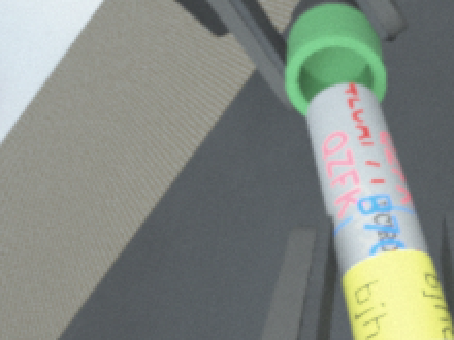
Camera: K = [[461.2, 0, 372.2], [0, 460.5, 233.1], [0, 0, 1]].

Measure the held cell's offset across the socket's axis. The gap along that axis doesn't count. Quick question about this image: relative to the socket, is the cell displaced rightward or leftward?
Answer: It's displaced rightward.
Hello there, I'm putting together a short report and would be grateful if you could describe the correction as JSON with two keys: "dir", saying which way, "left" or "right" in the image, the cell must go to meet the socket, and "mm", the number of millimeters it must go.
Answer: {"dir": "left", "mm": 1}
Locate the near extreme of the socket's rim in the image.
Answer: (334, 49)
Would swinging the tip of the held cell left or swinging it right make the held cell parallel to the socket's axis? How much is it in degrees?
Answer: 8° right
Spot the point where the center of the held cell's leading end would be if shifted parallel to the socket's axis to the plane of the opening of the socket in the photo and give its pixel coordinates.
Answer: (340, 77)
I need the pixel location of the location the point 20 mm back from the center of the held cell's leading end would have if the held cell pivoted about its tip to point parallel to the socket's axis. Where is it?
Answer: (347, 184)
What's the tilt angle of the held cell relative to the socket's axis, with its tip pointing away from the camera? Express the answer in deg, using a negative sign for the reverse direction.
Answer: -8
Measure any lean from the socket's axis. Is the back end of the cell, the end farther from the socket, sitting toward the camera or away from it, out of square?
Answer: Away from it
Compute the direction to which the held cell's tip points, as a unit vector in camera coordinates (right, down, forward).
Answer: [-0.22, -0.84, 0.50]
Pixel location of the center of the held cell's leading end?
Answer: (343, 111)
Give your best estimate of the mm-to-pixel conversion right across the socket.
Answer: 4.7
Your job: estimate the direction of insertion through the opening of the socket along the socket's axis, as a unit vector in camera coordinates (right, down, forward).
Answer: [-0.08, -0.77, 0.63]
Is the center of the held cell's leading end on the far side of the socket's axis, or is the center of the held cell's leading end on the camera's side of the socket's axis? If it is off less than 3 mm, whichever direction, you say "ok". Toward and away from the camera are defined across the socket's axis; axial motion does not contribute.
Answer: ok
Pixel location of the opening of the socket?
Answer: (336, 84)
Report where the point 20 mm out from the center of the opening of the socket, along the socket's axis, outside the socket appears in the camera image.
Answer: (339, 145)
